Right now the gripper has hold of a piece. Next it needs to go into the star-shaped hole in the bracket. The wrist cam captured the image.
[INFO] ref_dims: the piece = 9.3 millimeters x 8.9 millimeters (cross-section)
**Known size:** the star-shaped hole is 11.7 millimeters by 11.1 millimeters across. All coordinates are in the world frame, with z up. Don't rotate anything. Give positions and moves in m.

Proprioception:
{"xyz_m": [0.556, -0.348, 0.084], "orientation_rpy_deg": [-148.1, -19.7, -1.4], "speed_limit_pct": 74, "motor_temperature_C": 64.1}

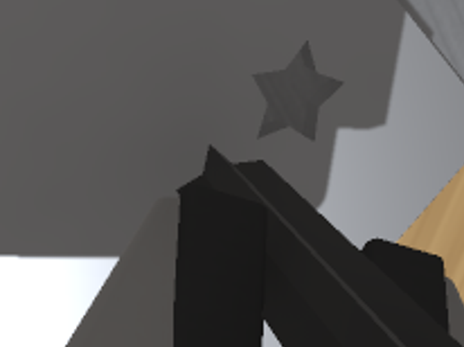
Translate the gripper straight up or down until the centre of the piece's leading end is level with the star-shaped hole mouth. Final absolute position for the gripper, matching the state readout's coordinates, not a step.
[0.556, -0.348, 0.080]
